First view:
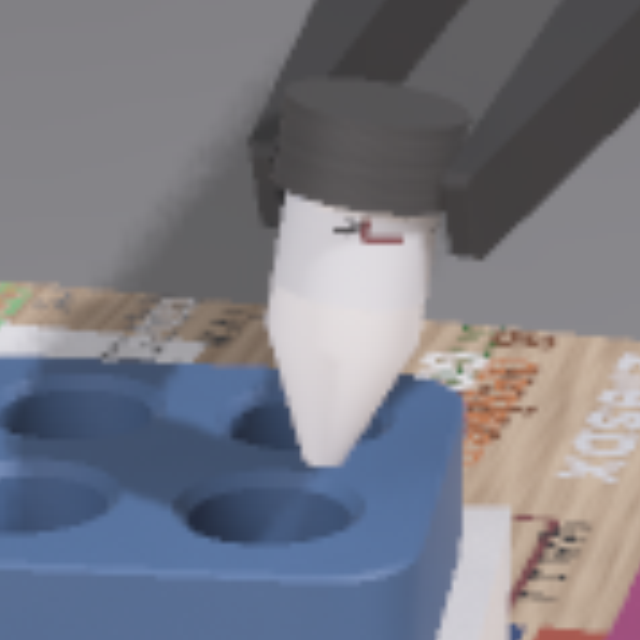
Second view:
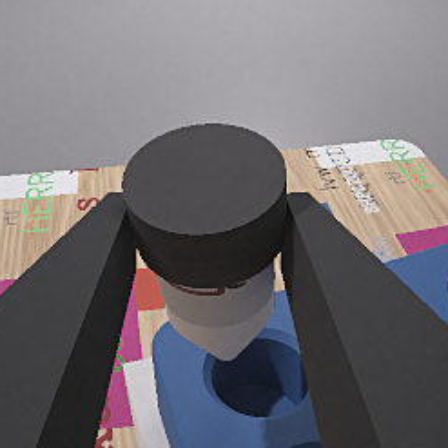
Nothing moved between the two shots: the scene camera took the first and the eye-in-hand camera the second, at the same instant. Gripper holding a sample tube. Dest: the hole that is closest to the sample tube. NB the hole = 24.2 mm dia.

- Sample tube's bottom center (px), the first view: (322, 461)
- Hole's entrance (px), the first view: (269, 506)
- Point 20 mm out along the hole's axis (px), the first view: (270, 380)
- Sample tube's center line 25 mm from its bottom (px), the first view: (347, 299)
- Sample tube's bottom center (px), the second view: (226, 350)
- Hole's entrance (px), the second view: (261, 371)
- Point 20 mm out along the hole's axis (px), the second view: (267, 318)
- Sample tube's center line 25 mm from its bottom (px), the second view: (218, 285)
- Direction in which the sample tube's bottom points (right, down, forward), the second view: [0.09, 0.80, 0.60]
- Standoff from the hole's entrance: 8.6 mm
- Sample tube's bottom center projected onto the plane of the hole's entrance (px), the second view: (226, 371)
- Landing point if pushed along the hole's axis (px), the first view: (321, 515)
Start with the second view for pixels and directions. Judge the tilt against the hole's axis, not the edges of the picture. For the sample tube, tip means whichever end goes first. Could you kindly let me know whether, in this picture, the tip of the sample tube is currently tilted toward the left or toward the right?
The tip is tilted toward the right.
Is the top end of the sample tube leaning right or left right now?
Left
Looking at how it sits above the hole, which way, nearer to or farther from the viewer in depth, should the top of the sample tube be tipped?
Away from the viewer
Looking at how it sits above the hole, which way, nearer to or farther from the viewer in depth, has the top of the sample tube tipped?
Toward the viewer
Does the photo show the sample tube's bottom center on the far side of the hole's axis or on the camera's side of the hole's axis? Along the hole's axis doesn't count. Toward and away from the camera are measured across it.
Camera's side
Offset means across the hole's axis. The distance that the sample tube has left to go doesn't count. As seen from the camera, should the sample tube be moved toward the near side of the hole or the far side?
far
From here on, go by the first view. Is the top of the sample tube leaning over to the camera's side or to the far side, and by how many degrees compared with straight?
To the far side, 4 degrees.
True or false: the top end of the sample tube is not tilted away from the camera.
False
